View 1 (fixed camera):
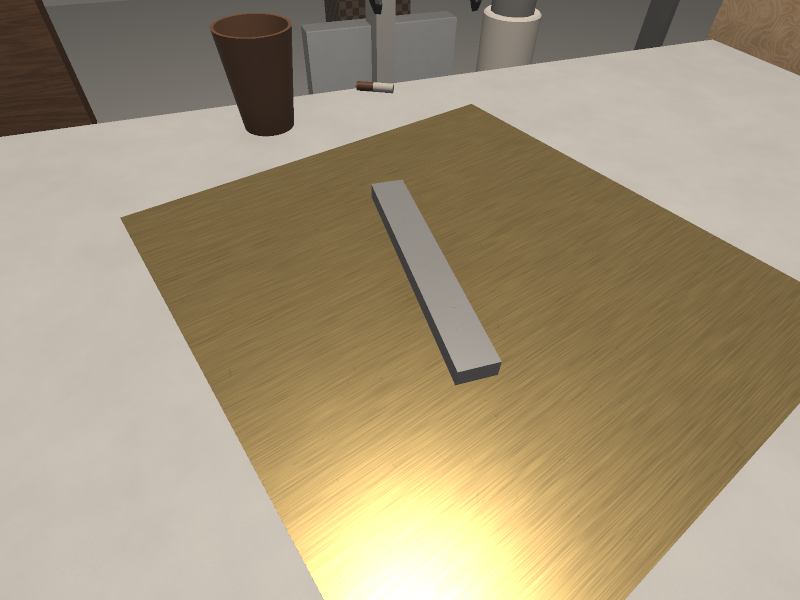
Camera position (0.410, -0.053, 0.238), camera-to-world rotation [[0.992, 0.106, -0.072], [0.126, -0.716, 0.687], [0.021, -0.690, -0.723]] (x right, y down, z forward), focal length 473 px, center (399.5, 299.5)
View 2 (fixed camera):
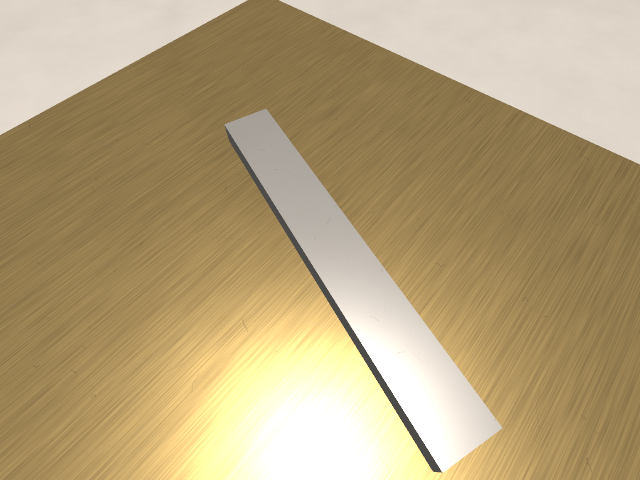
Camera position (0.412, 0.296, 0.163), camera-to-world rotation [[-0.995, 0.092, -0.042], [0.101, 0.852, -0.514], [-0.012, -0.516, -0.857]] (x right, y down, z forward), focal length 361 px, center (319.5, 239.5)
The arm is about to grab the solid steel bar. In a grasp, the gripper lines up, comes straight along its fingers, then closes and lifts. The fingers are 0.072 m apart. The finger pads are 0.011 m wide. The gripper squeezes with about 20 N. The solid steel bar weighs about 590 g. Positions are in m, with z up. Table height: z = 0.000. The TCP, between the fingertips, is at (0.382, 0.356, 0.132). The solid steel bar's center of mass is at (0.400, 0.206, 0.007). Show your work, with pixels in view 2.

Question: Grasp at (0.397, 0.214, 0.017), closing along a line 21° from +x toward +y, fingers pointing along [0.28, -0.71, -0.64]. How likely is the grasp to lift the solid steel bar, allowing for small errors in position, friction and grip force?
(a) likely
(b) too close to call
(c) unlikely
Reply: Open fingertips: (266, 282) and (403, 219)
Their height above the table: 0.017 m
Way in: clear.
The fingers overlap it by 0.001 m from their tips.
They meet a corner or a slope.
That's too steep for friction to hold.
Answer: c
